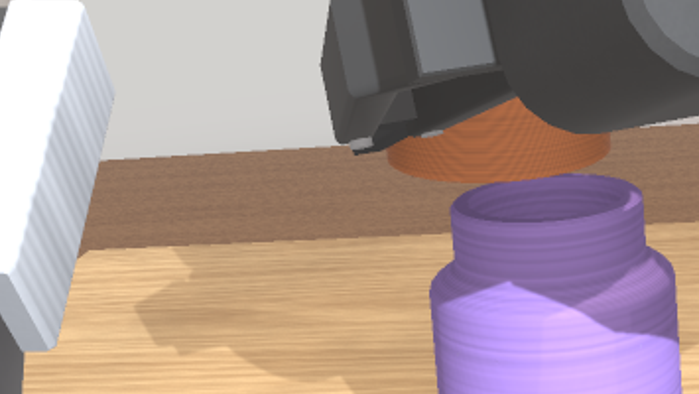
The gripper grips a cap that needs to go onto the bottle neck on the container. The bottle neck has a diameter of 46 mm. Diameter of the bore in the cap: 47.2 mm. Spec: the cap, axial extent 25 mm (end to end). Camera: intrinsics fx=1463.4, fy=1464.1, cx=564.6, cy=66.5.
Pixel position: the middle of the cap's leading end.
(499, 151)

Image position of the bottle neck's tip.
(546, 196)

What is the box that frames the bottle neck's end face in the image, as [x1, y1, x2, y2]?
[454, 173, 638, 222]

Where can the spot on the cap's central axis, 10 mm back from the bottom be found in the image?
(497, 110)

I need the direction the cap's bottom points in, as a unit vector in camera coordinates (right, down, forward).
[0.04, 0.98, 0.20]

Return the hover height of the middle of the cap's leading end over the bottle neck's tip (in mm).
12.9 mm

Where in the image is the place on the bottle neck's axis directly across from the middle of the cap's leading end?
(542, 144)

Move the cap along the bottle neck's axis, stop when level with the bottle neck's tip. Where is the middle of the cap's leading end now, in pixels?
(503, 205)

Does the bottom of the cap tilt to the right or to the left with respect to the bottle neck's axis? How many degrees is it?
left, 1°

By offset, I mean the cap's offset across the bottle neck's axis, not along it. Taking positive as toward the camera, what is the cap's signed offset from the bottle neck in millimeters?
+4.7 mm

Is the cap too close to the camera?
Yes.

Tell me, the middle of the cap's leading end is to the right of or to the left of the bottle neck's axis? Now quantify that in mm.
left, 10.2 mm

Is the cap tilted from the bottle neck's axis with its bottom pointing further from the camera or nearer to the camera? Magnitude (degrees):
further, 2°

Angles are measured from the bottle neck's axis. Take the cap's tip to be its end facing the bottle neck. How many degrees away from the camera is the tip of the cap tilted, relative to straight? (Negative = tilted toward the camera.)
2°
